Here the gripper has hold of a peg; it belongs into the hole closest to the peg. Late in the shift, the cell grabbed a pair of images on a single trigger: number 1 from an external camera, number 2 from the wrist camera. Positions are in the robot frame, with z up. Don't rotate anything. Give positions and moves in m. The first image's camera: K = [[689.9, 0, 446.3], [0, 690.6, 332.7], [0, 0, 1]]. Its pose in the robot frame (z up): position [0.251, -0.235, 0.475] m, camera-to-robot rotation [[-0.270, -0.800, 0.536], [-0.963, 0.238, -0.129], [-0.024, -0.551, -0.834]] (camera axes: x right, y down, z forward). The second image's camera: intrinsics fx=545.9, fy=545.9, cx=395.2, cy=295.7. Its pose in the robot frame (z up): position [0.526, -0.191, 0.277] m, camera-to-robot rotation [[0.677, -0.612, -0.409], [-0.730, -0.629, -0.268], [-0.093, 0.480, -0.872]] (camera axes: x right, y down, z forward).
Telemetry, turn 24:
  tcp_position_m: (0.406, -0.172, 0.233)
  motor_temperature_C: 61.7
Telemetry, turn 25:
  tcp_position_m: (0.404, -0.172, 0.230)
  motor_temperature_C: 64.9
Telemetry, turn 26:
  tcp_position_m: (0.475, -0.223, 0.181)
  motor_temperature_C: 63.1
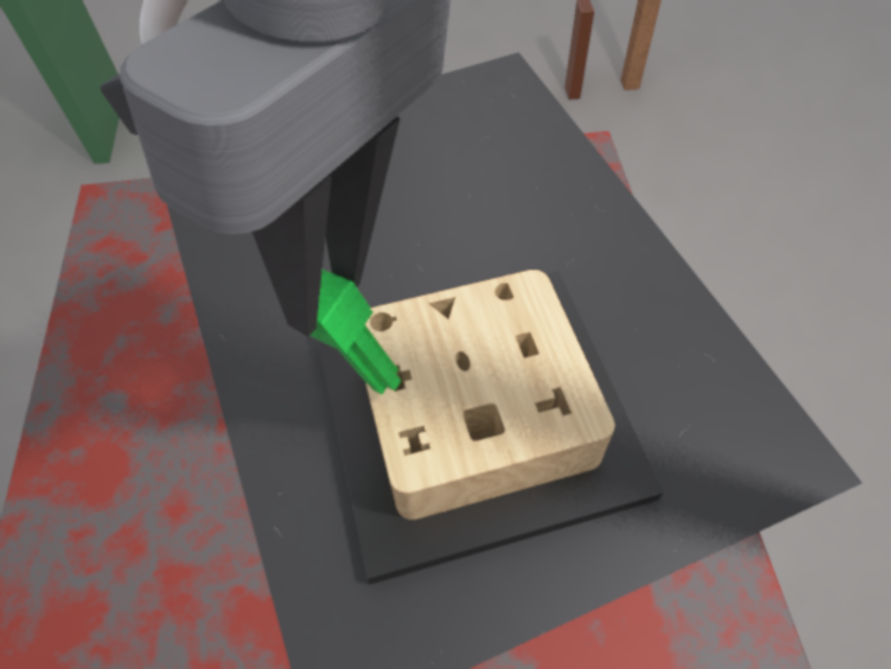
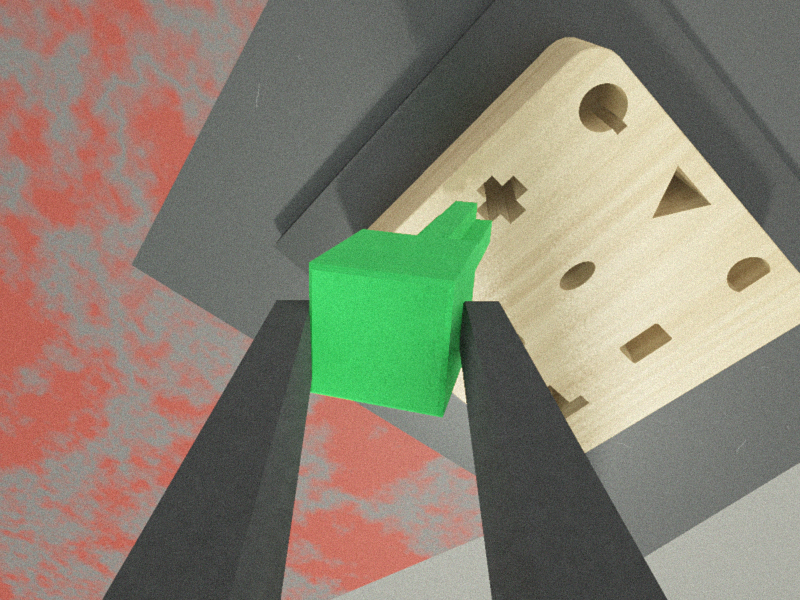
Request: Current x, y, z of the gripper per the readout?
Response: (0.475, -0.223, 0.181)

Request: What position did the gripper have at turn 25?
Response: (0.404, -0.172, 0.230)

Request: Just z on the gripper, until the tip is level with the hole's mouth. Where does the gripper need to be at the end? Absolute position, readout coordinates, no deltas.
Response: (0.475, -0.223, 0.159)
